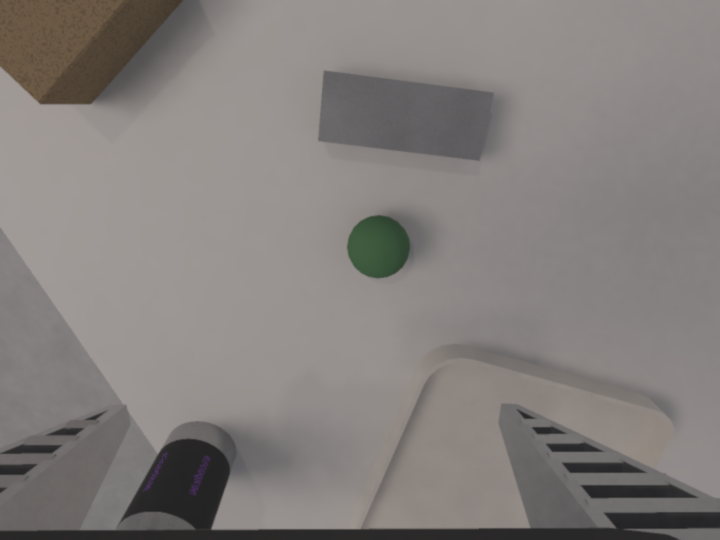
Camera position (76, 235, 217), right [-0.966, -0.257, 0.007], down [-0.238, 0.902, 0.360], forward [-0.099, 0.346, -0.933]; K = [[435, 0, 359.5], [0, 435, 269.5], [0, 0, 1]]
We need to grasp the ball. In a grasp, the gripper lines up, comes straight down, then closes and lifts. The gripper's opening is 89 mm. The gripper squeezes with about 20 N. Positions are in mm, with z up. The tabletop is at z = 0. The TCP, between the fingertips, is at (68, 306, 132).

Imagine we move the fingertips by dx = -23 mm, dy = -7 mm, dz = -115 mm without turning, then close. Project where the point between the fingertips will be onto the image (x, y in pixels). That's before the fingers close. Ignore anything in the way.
(384, 254)

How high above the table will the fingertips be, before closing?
17 mm

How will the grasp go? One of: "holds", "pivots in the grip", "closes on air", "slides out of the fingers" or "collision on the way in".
holds

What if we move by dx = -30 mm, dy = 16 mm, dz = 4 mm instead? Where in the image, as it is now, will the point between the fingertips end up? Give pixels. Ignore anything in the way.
(413, 501)

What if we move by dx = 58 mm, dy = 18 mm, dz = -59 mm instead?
(164, 312)

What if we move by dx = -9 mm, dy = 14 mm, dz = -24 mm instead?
(338, 403)

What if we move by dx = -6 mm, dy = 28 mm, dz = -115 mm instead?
(333, 308)

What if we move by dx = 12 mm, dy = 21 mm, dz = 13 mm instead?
(239, 513)

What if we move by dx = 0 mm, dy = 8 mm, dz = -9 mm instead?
(310, 415)
